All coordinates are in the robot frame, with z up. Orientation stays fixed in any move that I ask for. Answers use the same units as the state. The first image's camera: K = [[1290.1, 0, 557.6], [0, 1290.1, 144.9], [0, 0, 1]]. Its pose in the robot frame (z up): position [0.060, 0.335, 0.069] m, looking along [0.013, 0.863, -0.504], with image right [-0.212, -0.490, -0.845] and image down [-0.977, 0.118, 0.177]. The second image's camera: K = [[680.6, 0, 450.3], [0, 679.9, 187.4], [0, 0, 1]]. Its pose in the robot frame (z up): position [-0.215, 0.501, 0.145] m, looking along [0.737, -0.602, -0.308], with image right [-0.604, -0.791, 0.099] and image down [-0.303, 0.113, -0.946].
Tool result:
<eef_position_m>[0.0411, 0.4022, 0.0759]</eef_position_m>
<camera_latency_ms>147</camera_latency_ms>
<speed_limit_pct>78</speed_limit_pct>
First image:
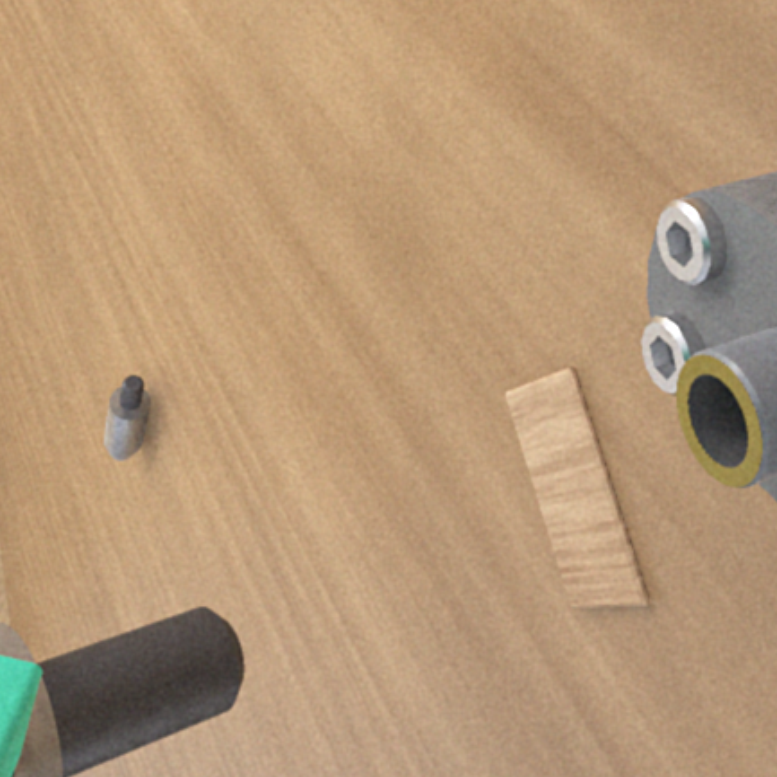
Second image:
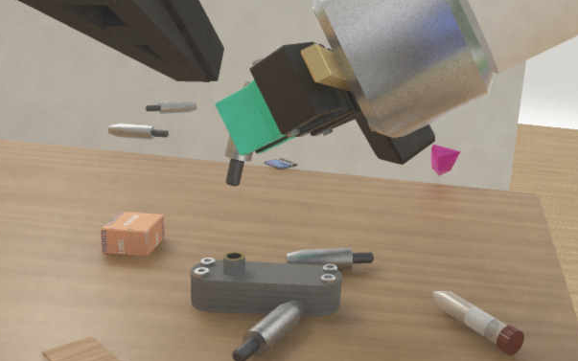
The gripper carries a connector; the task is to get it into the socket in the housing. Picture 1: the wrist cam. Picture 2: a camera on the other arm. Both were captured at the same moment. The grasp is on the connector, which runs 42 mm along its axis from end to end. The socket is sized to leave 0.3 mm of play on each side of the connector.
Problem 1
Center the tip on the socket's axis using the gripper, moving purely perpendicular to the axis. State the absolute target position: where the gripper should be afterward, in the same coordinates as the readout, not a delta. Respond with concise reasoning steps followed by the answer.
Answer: Now at [0.0411, 0.4022, 0.0759]
Move by [0.0033, -0.0020, 0.0000]
x: 0.0411 + 0.0033 = 0.0444
y: 0.4022 - 0.0020 = 0.4002
z: 0.0759 + 0.0000 = 0.0759
So: [0.0444, 0.4002, 0.0759]
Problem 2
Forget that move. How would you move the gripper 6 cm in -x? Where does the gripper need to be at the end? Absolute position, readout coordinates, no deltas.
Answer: [-0.0189, 0.4022, 0.0759]
